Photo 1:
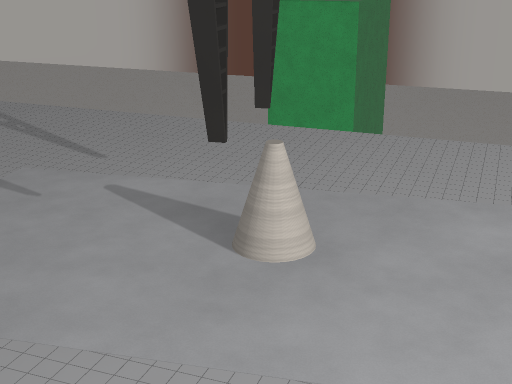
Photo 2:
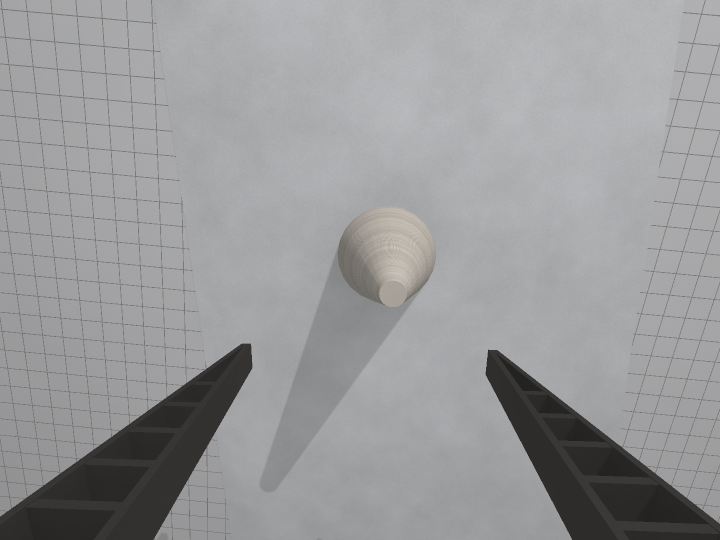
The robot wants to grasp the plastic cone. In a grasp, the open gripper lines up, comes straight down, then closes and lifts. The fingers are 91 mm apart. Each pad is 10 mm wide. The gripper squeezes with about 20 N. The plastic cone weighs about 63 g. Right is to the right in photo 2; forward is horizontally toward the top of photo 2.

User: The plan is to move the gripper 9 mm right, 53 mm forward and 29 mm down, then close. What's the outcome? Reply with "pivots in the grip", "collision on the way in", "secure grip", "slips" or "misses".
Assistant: misses

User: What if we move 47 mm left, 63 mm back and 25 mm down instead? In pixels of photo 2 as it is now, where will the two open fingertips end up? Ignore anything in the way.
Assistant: (181, 446) and (365, 453)

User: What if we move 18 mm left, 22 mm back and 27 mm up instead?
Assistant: (179, 452) and (449, 461)

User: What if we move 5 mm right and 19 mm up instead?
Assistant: (248, 381) and (516, 389)

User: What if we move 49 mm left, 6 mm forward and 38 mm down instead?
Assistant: (173, 306) and (361, 311)

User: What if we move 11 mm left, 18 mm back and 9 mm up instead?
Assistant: (220, 409) and (461, 416)

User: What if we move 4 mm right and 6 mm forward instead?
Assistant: (259, 342) and (497, 348)

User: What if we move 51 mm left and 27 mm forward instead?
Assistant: (113, 287) and (354, 293)

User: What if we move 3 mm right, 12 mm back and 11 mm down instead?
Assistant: (268, 368) and (485, 375)
